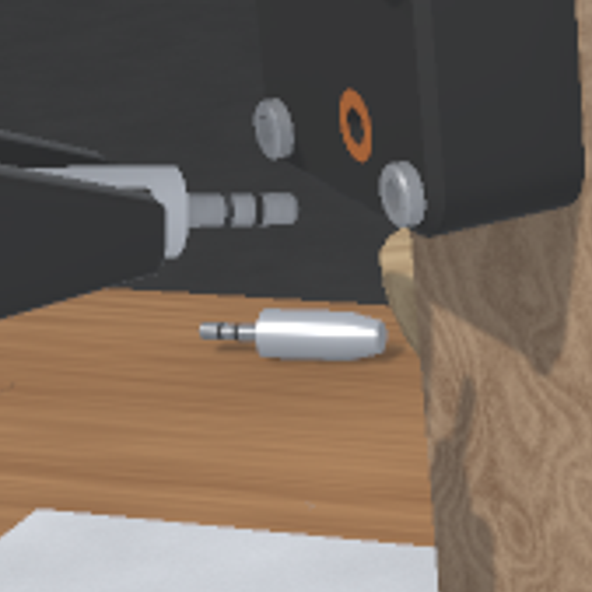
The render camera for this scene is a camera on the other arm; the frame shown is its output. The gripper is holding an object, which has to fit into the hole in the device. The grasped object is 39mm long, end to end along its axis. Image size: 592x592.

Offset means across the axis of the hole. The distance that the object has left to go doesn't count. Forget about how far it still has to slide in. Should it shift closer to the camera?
Yes

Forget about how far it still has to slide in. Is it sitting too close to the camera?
No

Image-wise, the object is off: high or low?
Low

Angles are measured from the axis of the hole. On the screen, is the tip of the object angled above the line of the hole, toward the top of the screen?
No

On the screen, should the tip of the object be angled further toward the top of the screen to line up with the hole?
Yes

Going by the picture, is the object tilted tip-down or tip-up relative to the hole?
tip-down
